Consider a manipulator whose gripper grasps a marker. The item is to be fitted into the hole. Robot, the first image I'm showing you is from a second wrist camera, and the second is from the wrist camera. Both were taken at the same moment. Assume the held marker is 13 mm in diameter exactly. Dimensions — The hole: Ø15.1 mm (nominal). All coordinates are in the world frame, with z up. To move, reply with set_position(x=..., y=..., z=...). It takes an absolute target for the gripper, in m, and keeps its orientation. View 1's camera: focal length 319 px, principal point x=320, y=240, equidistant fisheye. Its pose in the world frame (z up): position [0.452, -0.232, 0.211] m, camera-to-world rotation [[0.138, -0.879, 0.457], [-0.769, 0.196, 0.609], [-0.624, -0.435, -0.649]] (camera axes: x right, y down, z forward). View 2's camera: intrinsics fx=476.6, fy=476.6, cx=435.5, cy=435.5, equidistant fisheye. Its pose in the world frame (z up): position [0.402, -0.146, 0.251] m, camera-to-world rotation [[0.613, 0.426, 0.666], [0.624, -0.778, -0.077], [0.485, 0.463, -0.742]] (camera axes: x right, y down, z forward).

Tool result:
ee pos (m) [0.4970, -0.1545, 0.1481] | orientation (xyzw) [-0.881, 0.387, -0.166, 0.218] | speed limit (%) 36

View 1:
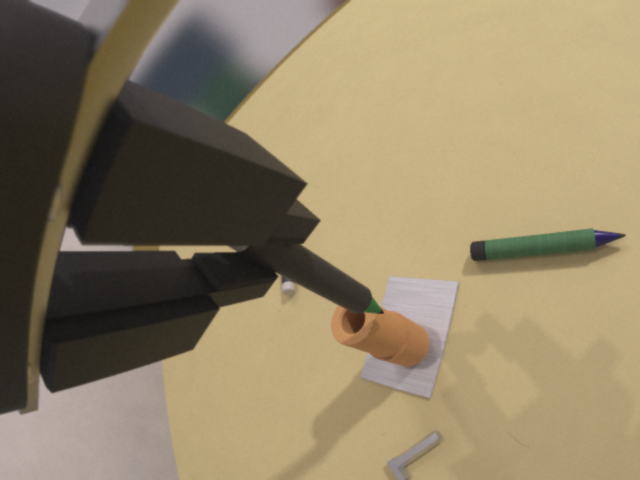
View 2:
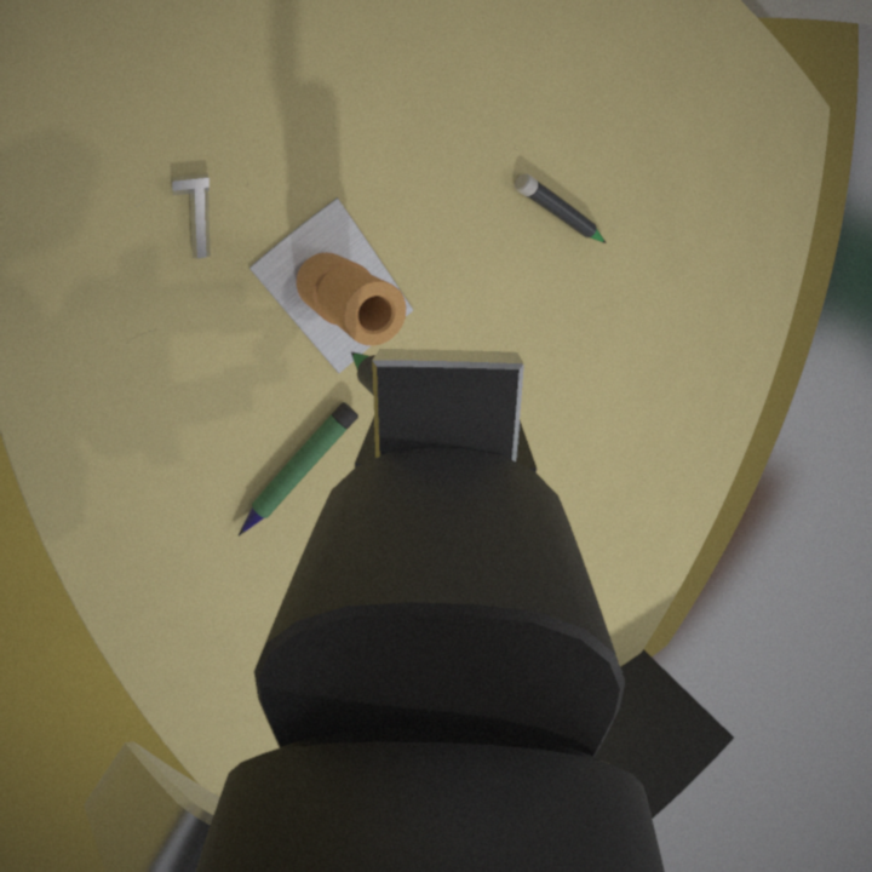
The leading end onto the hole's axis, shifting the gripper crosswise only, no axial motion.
set_position(x=0.4946, y=-0.1360, z=0.1481)

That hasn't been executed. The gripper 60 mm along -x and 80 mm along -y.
set_position(x=0.4370, y=-0.2345, z=0.1481)

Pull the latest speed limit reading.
36%
